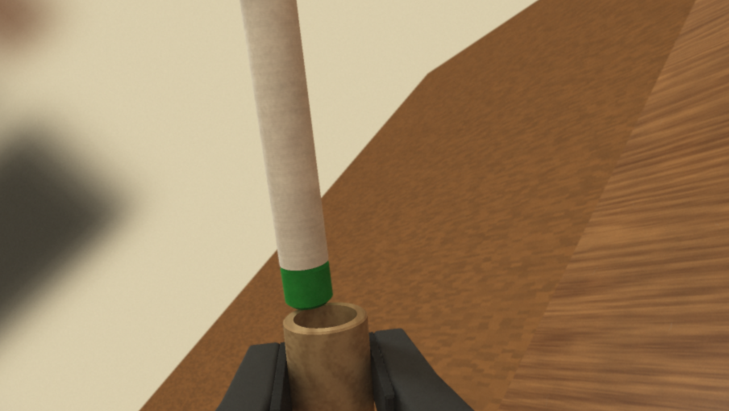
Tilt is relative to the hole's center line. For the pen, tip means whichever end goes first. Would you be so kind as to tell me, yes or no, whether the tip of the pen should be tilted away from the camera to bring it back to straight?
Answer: No
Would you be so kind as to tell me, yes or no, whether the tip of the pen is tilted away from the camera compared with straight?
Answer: Yes
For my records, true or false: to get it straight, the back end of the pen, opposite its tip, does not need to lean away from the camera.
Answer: False
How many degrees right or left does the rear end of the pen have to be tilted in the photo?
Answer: 2° right.
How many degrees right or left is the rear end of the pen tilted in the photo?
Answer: 2° left.
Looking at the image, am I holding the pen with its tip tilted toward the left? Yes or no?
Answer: No
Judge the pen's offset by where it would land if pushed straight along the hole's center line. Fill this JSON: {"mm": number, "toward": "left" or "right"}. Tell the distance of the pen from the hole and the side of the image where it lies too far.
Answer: {"mm": 3.0, "toward": "left"}
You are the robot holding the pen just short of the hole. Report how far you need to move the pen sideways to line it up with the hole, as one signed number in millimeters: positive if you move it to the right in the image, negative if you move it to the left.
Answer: +3.0 mm
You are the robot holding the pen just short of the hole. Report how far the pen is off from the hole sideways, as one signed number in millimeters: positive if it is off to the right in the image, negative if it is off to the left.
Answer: -3.0 mm
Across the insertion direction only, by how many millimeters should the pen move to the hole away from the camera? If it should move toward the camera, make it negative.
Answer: -8.0 mm
